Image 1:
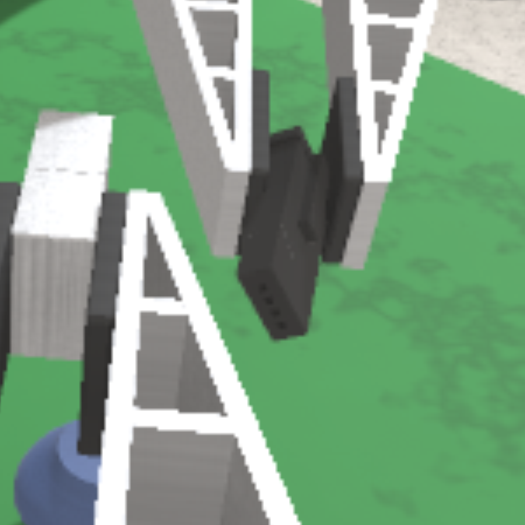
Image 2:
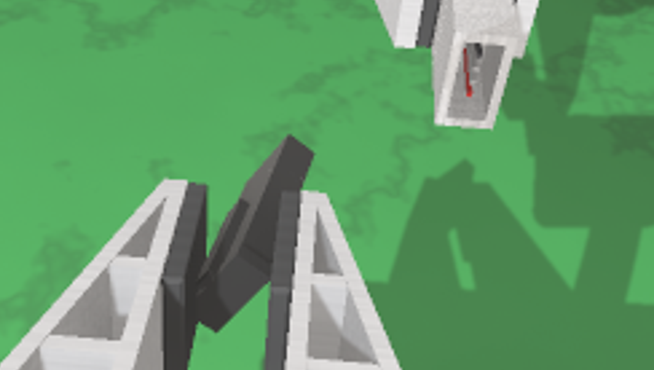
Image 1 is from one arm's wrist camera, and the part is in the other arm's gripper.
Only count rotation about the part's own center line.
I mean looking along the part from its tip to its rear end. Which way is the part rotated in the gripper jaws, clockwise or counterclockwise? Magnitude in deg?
counterclockwise, 31 degrees
